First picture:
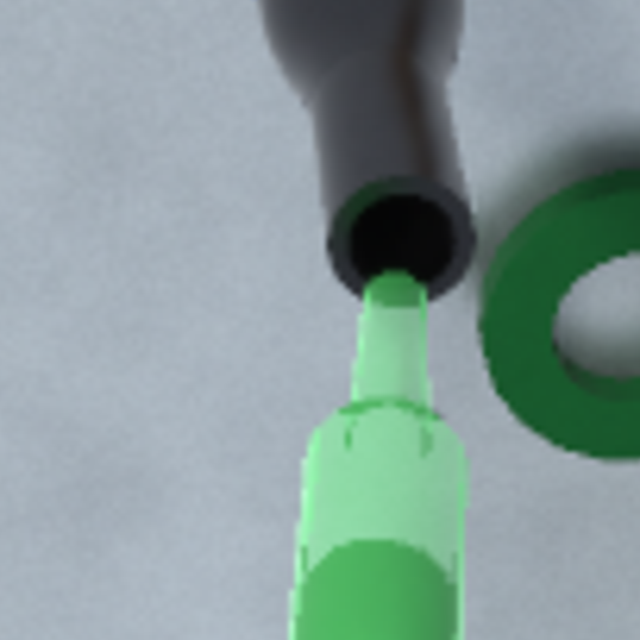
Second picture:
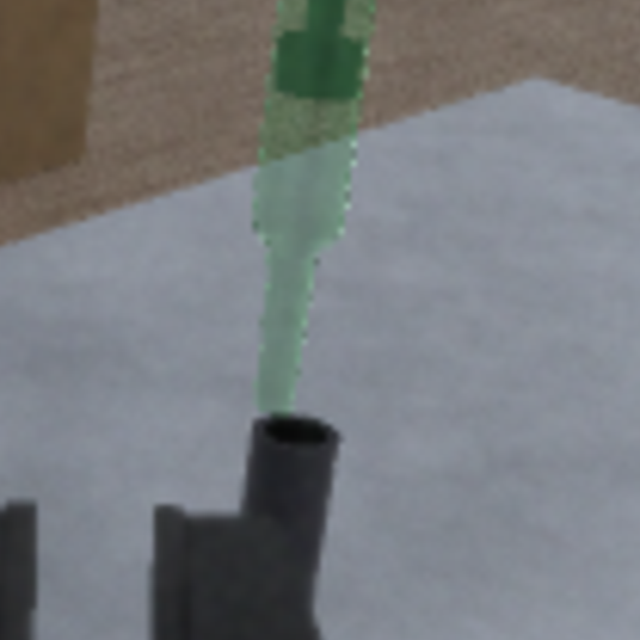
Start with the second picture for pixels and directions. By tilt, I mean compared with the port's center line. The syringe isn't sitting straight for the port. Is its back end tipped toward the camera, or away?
Away

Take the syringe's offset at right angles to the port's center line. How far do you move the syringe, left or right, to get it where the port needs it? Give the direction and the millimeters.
3.2 mm right
